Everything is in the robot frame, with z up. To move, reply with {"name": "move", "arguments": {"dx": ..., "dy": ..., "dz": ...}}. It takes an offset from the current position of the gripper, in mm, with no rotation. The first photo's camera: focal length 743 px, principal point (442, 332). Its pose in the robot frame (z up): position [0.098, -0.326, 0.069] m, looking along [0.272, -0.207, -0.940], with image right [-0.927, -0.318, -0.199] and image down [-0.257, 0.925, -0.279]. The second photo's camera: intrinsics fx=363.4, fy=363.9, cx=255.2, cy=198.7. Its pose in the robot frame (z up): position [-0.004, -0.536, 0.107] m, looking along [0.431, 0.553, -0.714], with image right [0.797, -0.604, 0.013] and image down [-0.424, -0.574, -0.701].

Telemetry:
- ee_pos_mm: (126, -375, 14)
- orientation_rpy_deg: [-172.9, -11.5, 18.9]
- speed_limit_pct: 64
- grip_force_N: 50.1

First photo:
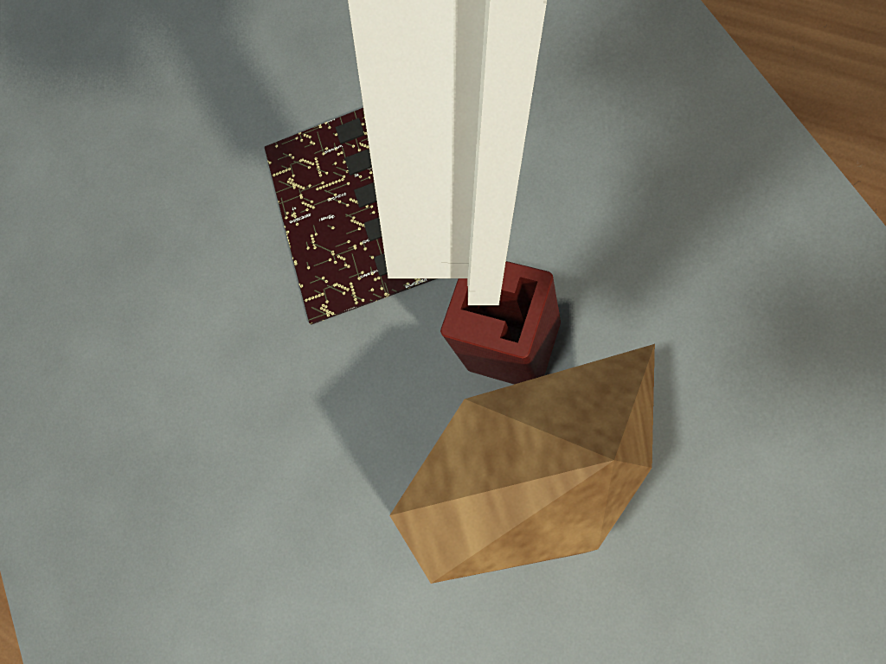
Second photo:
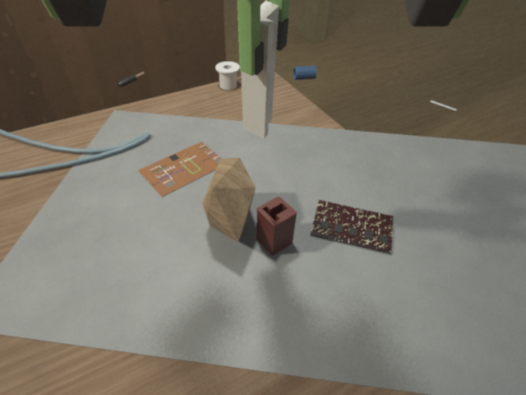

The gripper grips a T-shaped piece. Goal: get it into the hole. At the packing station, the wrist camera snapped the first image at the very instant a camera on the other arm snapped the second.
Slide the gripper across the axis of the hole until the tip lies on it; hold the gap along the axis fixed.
{"name": "move", "arguments": {"dx": 7, "dy": -17, "dz": 0}}

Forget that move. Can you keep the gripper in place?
{"name": "move", "arguments": {"dx": 0, "dy": 0, "dz": 0}}
